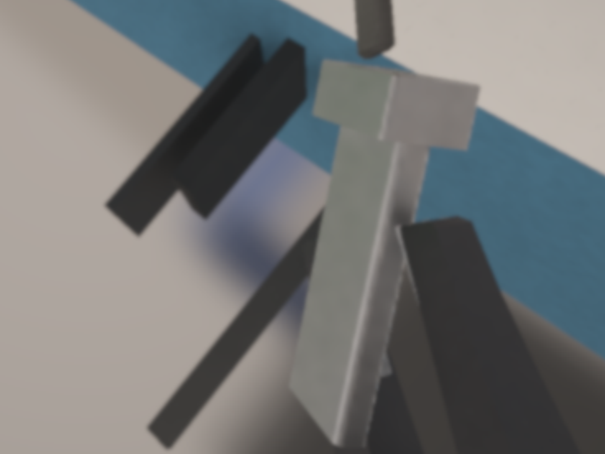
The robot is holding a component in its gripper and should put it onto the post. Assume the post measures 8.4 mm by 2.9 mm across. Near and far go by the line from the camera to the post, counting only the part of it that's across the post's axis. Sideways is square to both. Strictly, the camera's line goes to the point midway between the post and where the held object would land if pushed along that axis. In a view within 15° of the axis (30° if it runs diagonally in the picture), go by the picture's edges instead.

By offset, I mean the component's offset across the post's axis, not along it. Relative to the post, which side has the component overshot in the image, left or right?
Right
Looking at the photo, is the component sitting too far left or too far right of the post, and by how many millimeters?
Too far right, 2 mm
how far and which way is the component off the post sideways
2 mm right
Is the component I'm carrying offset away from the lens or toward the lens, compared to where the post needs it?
It's offset toward the lens.
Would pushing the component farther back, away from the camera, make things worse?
No
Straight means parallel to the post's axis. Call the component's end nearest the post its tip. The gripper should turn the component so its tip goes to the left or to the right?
So the tip goes to the left.
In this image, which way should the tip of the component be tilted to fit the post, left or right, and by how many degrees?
Left, 14 degrees
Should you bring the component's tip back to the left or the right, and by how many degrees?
The left, 14°
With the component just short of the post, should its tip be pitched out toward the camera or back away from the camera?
Back away from the camera
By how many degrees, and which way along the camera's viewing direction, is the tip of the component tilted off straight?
11° toward the camera
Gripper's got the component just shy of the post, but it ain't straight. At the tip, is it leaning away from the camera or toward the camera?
Toward
